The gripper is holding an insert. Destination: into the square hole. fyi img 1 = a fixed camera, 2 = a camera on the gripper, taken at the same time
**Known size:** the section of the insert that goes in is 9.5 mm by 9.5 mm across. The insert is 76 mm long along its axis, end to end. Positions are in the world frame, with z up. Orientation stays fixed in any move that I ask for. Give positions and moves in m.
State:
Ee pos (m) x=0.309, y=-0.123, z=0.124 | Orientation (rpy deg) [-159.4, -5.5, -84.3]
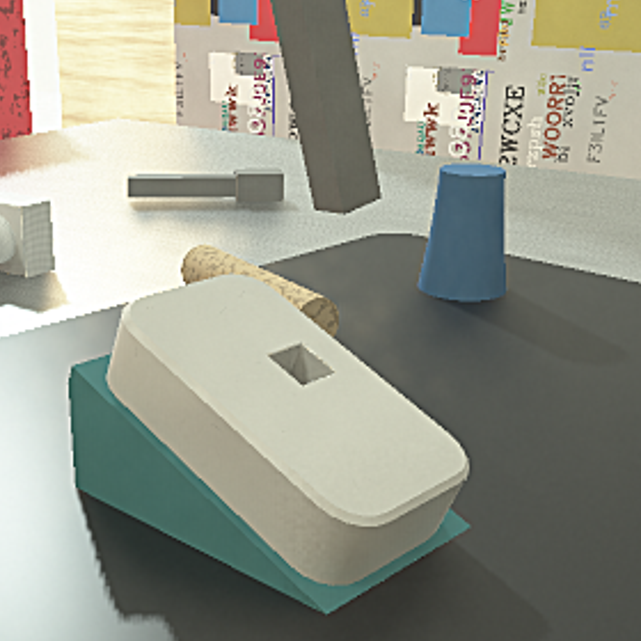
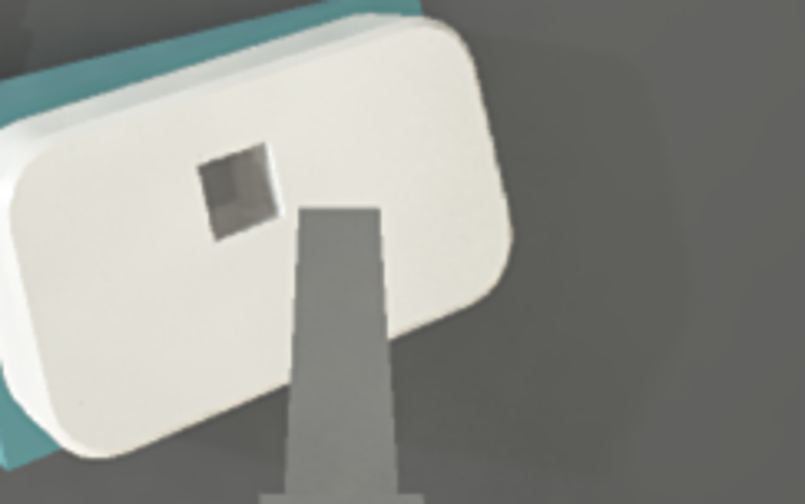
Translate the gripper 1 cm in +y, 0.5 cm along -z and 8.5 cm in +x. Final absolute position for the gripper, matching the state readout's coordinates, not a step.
x=0.394, y=-0.113, z=0.119
